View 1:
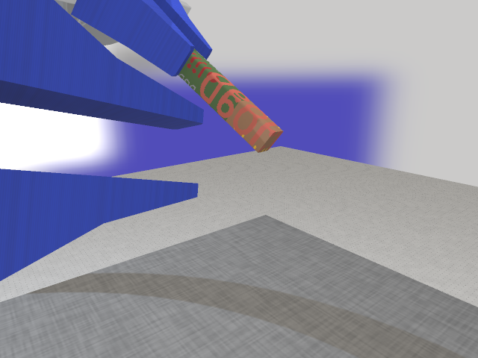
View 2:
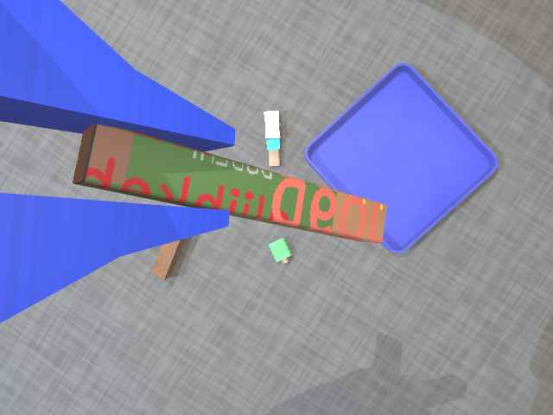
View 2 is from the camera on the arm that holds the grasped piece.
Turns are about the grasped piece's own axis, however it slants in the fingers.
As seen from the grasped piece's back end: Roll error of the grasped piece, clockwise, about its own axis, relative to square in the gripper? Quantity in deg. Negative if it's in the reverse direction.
0
